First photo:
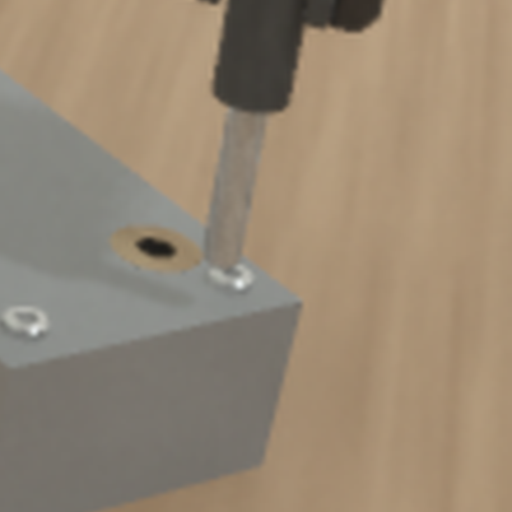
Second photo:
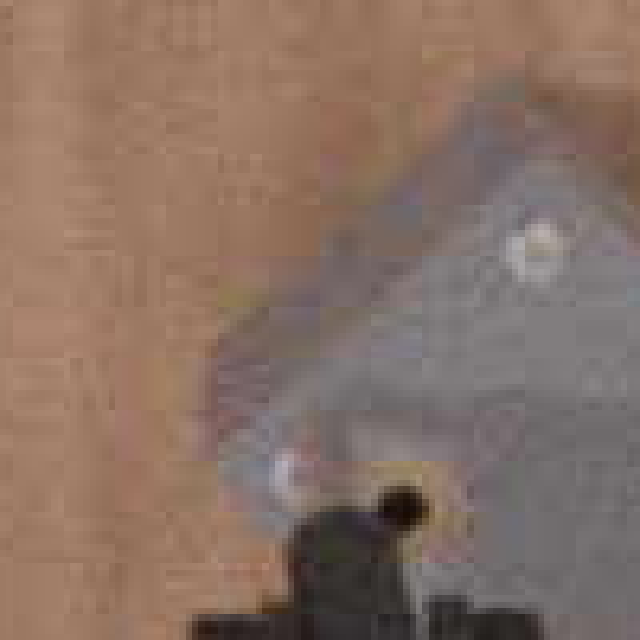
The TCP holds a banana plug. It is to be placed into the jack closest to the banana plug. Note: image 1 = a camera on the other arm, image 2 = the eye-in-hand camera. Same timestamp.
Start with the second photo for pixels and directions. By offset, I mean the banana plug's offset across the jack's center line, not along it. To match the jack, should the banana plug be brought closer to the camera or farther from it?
Farther
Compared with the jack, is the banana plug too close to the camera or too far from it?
Too close
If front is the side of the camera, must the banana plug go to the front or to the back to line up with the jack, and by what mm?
To the back, 11 mm.
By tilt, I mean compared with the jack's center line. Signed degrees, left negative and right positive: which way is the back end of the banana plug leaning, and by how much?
+2°
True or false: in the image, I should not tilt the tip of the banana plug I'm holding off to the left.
True
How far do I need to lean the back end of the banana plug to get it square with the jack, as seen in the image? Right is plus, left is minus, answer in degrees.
-2°
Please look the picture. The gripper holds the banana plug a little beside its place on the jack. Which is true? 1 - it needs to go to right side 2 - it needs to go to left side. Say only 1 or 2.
1
